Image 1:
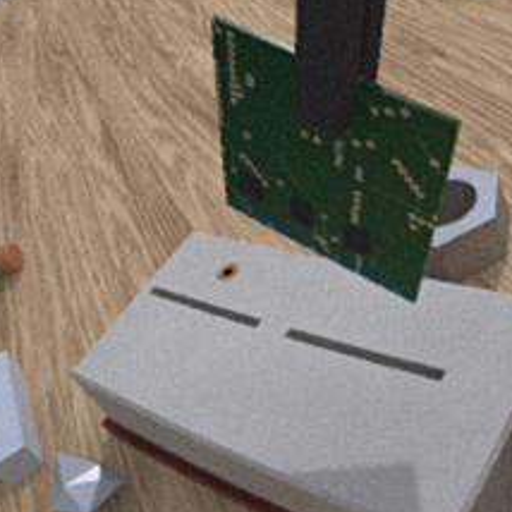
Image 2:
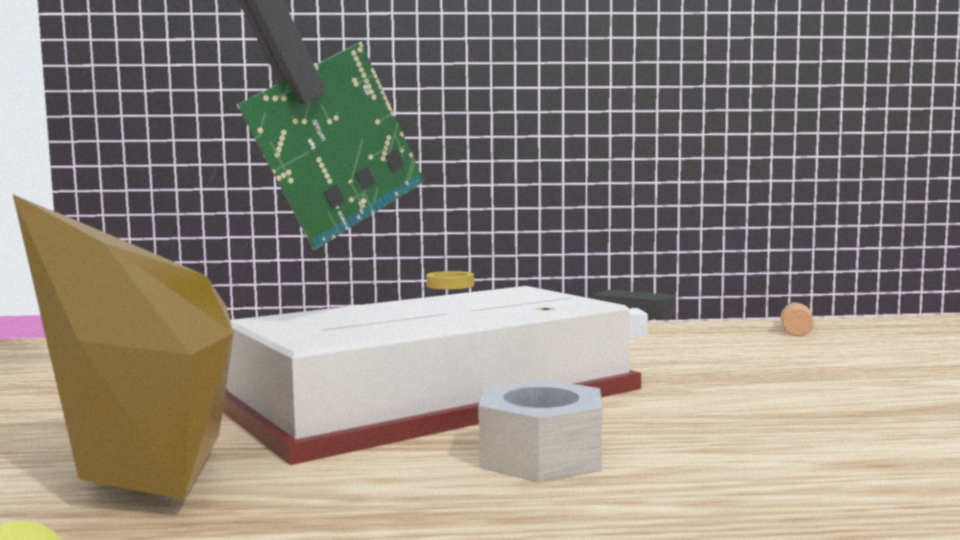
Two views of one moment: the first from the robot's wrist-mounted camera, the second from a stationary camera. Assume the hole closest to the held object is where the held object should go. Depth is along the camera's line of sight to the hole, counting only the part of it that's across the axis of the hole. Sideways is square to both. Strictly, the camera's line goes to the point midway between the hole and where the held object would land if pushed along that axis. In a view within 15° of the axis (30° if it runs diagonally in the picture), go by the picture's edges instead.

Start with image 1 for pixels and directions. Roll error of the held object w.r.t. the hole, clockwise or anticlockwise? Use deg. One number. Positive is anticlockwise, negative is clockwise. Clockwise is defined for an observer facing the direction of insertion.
0

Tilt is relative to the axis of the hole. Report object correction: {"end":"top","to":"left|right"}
{"end":"top","to":"left"}

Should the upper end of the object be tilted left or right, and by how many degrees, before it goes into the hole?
Left, 17 degrees

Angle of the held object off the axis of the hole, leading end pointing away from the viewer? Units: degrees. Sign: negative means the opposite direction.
21

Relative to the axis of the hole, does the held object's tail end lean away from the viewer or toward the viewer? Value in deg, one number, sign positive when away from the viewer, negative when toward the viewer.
-21

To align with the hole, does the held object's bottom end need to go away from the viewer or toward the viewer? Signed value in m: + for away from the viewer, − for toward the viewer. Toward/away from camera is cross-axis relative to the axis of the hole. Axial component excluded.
0.0043

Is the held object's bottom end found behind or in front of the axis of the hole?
In front
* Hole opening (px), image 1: x=359, y=352
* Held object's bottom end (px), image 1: x=318, y=251
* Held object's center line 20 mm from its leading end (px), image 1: x=320, y=197
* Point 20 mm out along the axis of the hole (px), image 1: x=332, y=305
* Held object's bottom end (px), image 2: x=370, y=214
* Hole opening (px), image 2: x=386, y=321
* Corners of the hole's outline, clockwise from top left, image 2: x=319, y=329, x=443, y=313, x=448, y=314, x=323, y=330
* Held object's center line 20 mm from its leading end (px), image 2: x=347, y=167
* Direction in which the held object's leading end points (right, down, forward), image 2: [0.37, 0.84, 0.38]
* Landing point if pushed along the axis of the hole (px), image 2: x=373, y=323
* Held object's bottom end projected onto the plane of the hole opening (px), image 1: x=375, y=357

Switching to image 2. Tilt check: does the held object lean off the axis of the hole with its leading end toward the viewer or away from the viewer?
Away

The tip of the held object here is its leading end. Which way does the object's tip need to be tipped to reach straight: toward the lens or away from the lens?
Toward the lens, by 14°.
